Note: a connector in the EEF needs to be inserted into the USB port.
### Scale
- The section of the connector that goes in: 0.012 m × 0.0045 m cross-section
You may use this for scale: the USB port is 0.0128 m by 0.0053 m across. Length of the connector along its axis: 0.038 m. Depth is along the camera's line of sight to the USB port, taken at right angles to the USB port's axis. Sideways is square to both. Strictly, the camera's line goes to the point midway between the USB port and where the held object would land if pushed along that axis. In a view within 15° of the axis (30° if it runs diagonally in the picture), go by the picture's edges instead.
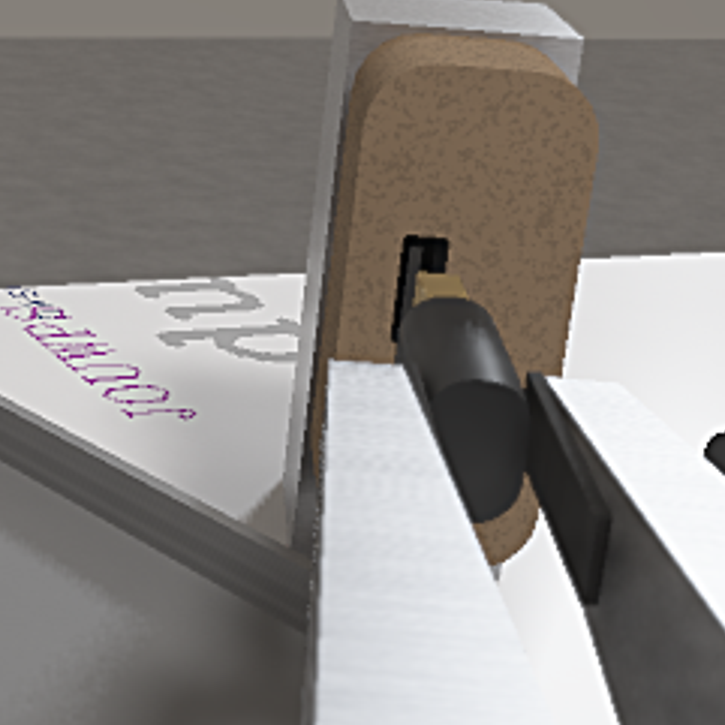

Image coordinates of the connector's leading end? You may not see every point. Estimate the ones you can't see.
[431, 327]
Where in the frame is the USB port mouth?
[419, 290]
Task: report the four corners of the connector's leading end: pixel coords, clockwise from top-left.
[417, 271], [460, 275], [445, 382], [403, 379]
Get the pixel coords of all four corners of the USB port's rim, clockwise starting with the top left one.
[403, 234], [450, 238], [435, 346], [389, 342]
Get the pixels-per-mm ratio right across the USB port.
9.0
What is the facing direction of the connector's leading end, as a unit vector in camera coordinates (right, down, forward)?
[0.07, -0.33, 0.94]
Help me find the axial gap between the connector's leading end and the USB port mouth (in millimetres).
14 mm
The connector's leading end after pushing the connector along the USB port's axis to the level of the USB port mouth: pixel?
[419, 291]
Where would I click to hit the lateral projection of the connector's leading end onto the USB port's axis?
[432, 327]
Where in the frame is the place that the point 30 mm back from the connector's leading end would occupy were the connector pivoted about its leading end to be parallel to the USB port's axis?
[464, 423]
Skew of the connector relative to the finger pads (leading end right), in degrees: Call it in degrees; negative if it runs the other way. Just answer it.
0
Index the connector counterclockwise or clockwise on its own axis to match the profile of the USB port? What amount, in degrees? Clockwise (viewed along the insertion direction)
0°
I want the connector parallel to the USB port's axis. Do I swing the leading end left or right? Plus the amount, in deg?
0°
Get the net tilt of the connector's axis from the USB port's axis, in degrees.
0°
